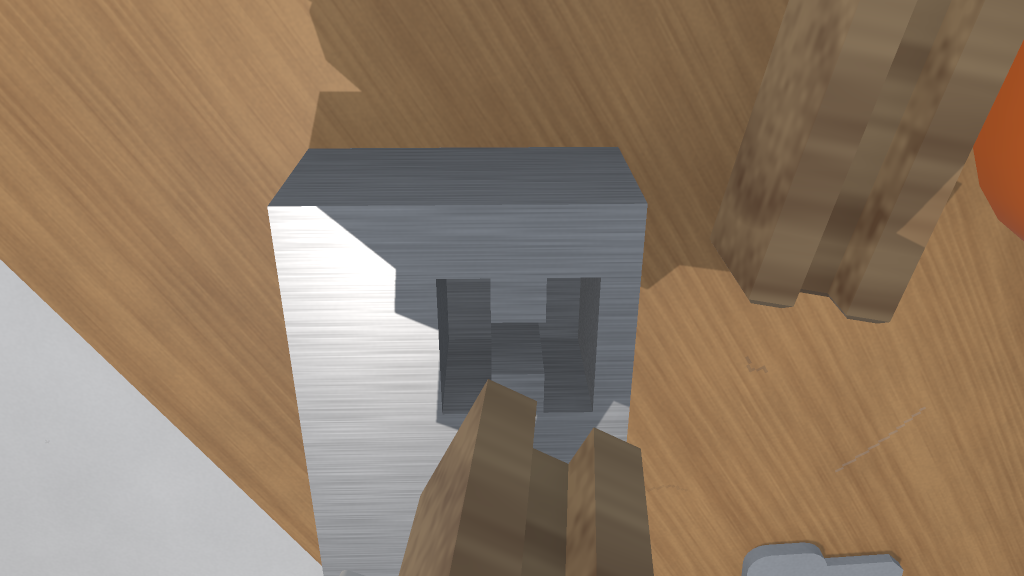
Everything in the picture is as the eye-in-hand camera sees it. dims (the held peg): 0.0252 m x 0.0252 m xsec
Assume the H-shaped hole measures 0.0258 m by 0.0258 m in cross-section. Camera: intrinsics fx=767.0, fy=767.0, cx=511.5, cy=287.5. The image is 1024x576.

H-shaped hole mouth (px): (518, 348)
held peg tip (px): (527, 467)
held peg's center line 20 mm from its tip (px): (517, 567)
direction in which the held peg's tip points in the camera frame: [0.08, -0.45, 0.89]
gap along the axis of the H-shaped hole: 14 mm
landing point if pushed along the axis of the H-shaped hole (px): (523, 412)

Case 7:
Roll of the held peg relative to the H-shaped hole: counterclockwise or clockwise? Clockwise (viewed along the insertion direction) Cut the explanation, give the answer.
clockwise

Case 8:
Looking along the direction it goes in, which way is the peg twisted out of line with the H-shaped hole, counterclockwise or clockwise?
It's twisted 26° clockwise out of line.

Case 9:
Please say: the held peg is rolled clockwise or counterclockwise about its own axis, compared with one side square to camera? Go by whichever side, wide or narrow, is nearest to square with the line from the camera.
clockwise

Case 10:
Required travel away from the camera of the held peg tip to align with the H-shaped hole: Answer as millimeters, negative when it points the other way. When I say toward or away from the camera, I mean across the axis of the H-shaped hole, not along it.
-13

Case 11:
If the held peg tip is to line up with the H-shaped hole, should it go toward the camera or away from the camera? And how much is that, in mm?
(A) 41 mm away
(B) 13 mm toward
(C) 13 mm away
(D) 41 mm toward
B

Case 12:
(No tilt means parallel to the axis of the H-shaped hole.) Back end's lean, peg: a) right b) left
b

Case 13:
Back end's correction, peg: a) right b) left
a
